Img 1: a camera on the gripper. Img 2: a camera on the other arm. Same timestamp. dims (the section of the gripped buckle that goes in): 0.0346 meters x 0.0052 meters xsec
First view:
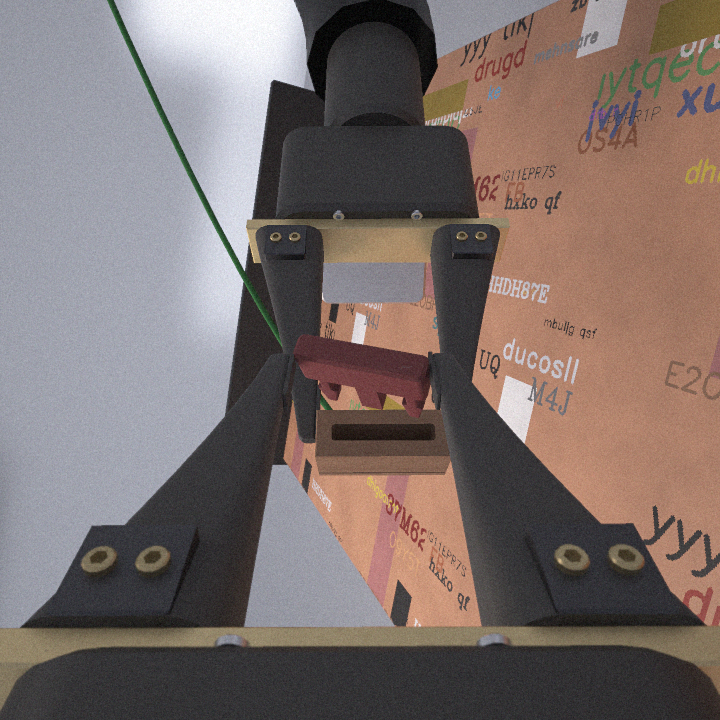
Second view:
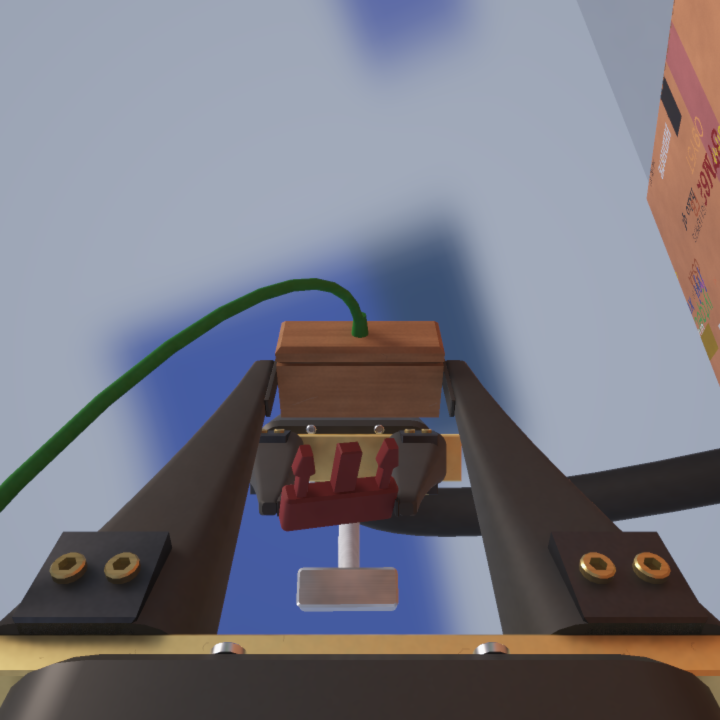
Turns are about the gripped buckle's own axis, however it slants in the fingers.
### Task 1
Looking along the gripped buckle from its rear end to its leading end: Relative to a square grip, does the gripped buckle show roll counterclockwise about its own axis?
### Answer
No
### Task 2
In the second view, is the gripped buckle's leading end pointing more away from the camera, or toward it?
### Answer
Toward
